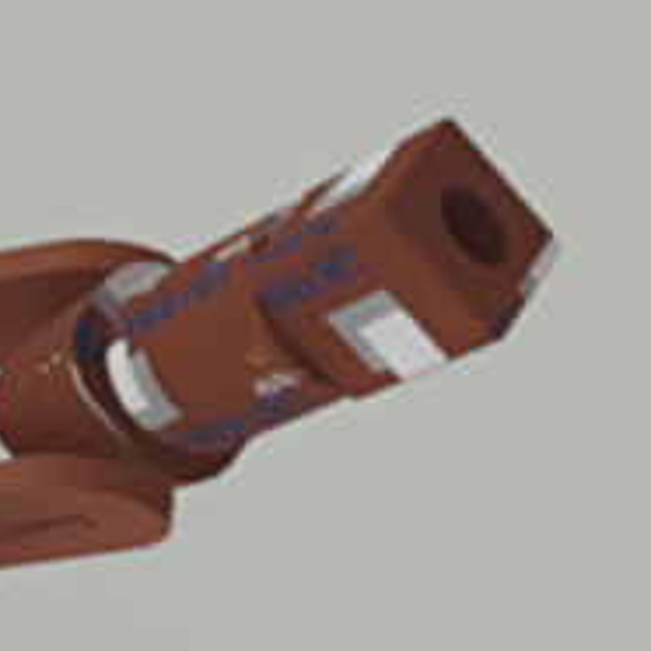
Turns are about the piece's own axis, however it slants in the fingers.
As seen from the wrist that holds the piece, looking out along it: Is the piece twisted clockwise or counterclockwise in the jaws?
Counterclockwise

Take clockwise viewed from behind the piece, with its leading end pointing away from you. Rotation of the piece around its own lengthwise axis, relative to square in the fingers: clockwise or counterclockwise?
Counterclockwise
